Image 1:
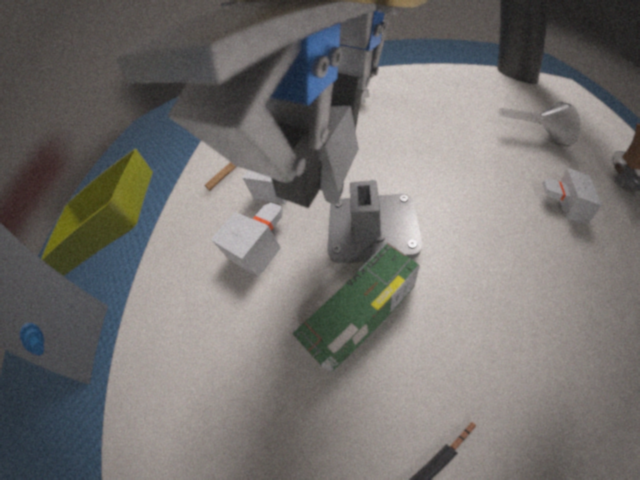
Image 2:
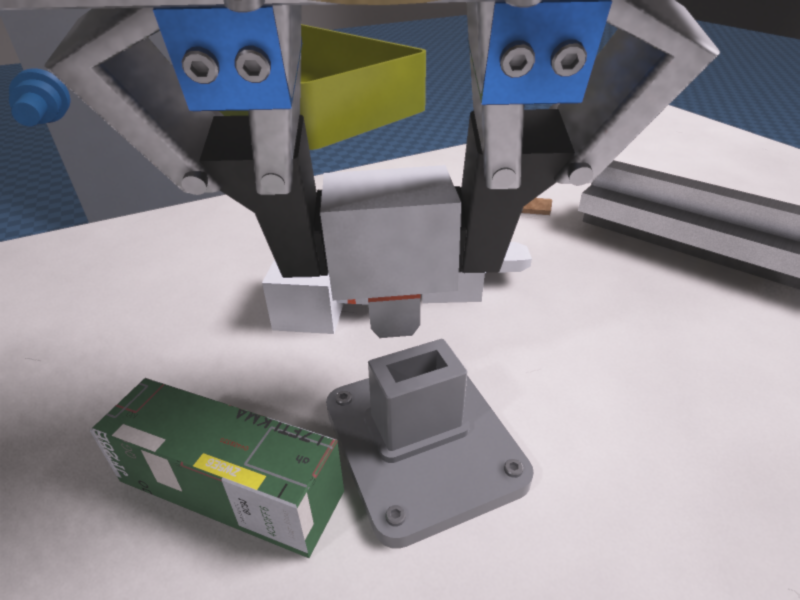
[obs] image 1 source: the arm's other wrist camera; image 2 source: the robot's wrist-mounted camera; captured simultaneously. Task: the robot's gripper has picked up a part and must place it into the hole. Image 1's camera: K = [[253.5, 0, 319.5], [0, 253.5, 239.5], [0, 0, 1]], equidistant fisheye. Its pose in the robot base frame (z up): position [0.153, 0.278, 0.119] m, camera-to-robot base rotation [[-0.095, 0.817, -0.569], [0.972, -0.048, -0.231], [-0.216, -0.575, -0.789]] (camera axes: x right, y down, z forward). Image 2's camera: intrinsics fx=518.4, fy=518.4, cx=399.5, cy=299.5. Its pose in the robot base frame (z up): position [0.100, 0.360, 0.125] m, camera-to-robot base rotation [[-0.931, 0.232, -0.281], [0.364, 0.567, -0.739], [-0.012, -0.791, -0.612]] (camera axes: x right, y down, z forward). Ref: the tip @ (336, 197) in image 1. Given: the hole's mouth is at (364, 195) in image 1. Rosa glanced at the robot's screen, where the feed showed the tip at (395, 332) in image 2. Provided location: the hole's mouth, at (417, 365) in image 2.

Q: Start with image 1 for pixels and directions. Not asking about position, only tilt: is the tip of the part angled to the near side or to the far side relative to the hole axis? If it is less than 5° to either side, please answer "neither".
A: neither
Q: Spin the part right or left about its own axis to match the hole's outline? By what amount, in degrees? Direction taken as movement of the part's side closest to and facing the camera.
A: Right, 18°
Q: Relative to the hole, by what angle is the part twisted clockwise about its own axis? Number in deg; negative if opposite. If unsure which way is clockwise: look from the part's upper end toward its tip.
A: 18
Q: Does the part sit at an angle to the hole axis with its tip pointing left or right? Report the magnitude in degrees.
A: Right, 2°
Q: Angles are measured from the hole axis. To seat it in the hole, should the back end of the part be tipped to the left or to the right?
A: right
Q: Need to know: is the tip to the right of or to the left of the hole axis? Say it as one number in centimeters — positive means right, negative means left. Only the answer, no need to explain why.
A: -1.38
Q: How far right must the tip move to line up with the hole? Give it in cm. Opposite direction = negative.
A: 1.38
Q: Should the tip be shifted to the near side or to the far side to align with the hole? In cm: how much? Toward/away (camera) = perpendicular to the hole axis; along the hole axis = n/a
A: Near side, 0.13 cm
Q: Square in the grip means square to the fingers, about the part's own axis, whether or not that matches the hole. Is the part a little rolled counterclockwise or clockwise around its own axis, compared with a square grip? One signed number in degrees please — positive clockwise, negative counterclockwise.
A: -3
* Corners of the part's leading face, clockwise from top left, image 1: (336, 190), (343, 191), (337, 204), (330, 203)
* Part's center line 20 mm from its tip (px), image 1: (327, 167)
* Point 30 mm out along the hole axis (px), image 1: (357, 145)
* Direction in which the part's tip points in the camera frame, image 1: [0.25, 0.56, 0.79]
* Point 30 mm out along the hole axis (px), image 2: (418, 270)
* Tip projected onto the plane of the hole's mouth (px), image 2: (395, 333)
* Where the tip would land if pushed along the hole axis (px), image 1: (336, 198)
